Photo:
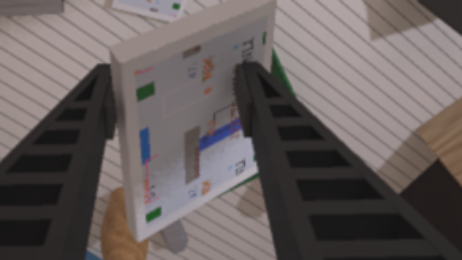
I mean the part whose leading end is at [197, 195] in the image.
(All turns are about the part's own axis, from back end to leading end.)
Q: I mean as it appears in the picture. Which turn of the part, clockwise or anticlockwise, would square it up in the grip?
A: clockwise

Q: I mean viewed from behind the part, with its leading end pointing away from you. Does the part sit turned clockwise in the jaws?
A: no

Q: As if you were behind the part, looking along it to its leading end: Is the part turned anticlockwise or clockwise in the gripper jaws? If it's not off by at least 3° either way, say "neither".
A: anticlockwise
